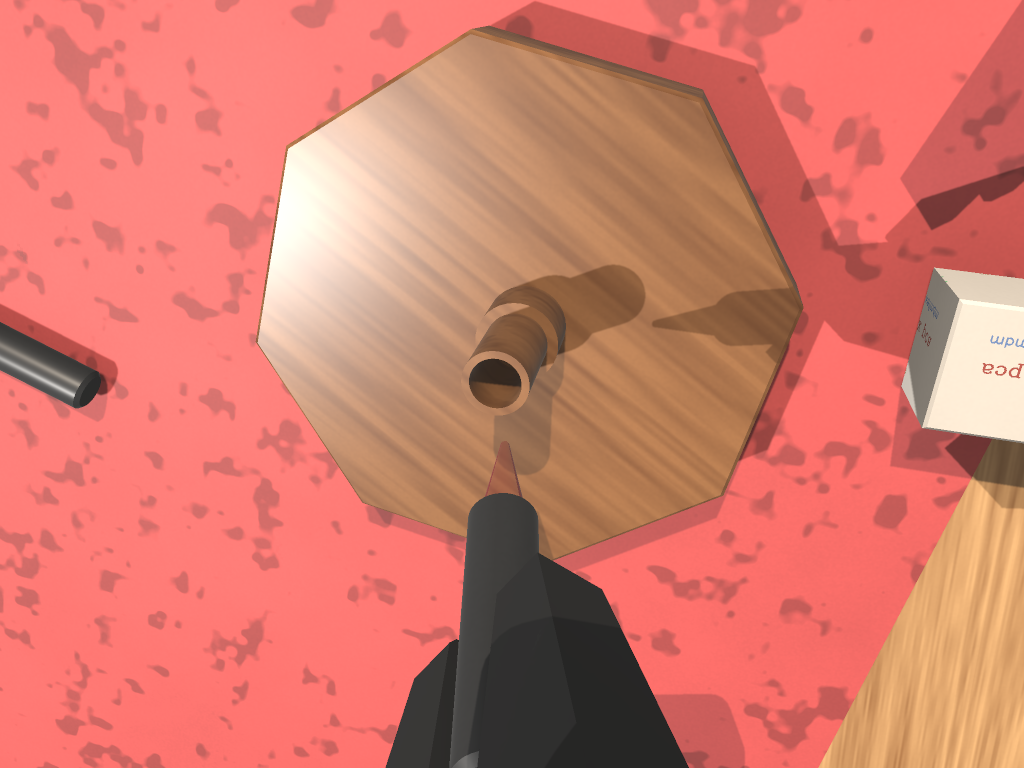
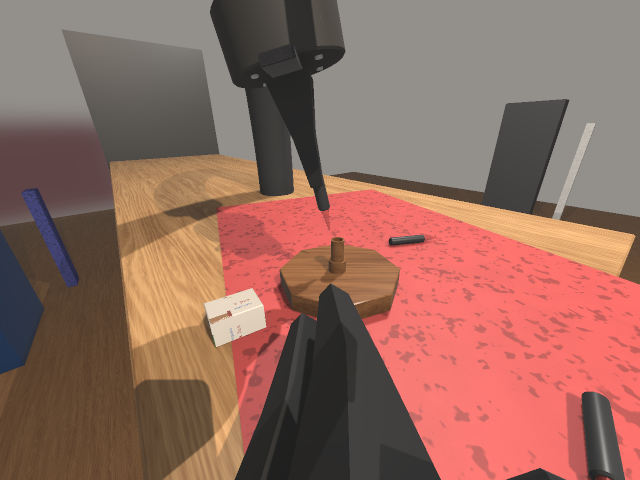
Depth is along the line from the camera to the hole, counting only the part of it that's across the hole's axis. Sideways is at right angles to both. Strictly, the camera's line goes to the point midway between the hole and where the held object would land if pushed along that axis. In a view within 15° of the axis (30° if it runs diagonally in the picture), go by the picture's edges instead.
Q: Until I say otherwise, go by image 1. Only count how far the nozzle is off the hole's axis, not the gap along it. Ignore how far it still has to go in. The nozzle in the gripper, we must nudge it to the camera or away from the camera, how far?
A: To the camera, 5 mm.
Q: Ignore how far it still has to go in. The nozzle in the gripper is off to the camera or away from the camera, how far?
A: Away from the camera, 5 mm.
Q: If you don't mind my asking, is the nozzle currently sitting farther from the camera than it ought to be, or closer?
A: farther
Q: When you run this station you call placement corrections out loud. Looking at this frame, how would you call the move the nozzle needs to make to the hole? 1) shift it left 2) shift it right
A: 1
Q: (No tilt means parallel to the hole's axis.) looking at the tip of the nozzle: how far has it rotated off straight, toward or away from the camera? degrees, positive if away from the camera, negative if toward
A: -3°
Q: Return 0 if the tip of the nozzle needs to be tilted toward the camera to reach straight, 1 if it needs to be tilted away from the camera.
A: 1
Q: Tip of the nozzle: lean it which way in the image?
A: Right
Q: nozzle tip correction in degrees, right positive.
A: 12
